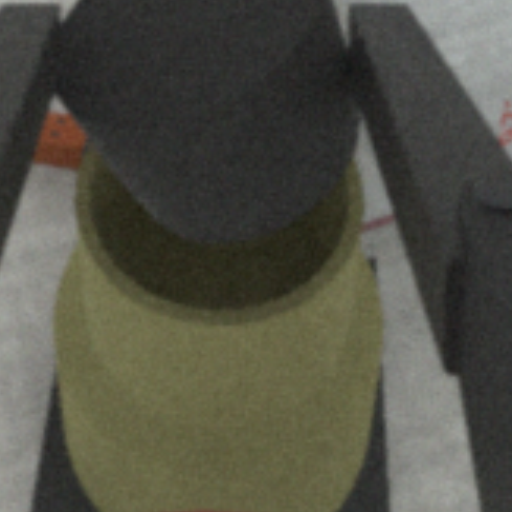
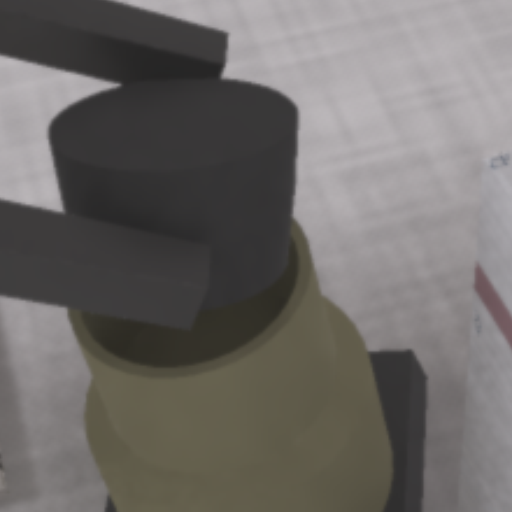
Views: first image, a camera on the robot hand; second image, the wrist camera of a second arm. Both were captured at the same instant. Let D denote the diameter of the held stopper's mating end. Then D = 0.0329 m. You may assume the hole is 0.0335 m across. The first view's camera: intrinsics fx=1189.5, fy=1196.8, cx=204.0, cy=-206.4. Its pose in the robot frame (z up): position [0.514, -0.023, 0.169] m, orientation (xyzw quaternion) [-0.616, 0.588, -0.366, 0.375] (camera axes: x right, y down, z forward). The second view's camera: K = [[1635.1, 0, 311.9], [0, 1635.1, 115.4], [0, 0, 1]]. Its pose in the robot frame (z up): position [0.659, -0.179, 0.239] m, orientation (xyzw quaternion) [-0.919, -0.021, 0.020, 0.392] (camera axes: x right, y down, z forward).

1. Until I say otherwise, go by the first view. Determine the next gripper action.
Swing the held stopper's rear end 22 degrees right and 6 degrees towards the camera, pivoting on its leading end. Move the held stopper 3.6 mm left and 1.6 mm towards the camera. Then push it straight in.

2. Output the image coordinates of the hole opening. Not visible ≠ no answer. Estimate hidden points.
[219, 188]

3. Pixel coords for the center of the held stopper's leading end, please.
[249, 143]

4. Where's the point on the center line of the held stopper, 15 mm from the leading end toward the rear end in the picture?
[205, 57]

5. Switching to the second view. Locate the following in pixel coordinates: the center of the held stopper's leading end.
[185, 263]

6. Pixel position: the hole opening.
[188, 277]

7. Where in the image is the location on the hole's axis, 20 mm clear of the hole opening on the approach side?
[156, 184]

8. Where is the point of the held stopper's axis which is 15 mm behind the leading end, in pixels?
[177, 167]

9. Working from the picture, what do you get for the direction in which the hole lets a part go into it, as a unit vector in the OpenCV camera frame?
[0.17, 0.72, 0.67]

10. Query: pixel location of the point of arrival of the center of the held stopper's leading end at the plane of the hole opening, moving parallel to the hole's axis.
[196, 295]

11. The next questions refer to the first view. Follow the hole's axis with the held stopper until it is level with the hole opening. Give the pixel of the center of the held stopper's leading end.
[247, 179]
